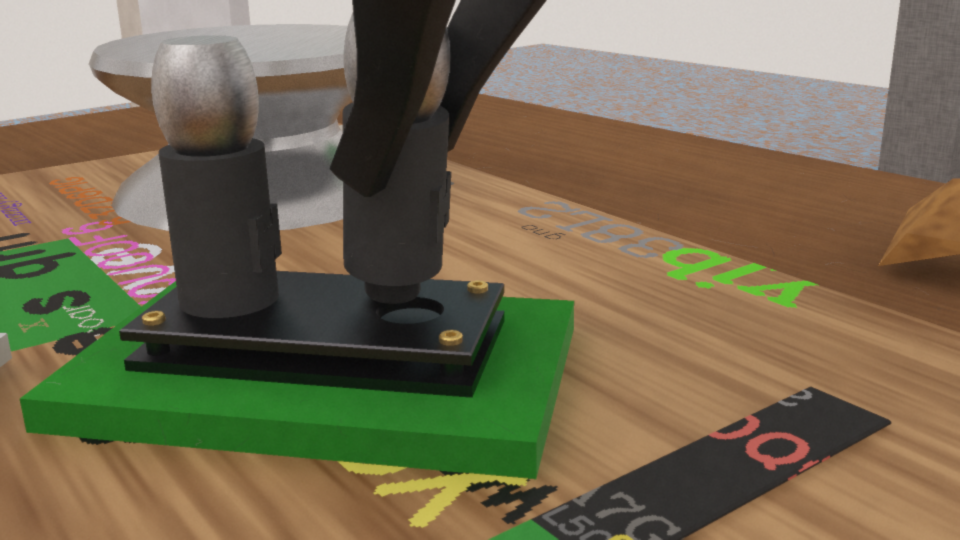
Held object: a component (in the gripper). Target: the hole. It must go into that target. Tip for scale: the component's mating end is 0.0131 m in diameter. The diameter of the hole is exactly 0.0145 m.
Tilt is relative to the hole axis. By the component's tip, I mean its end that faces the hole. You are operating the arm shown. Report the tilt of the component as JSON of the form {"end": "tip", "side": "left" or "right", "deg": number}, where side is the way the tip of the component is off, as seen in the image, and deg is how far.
{"end": "tip", "side": "left", "deg": 3.7}
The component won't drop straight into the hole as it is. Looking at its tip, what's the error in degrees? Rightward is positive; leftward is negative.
-3.7°
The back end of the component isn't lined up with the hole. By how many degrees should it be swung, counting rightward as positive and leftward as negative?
-3.7°
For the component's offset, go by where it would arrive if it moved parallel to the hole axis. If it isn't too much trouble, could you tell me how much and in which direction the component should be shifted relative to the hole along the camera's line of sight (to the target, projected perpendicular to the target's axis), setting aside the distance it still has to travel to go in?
10 mm toward the camera
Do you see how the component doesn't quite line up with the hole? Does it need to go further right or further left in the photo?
It needs to go further right.
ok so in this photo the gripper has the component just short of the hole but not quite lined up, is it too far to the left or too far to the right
too far to the left
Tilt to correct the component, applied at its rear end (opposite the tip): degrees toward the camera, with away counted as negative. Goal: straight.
-6.7°
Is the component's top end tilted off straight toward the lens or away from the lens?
Toward the lens, 6.7 degrees.
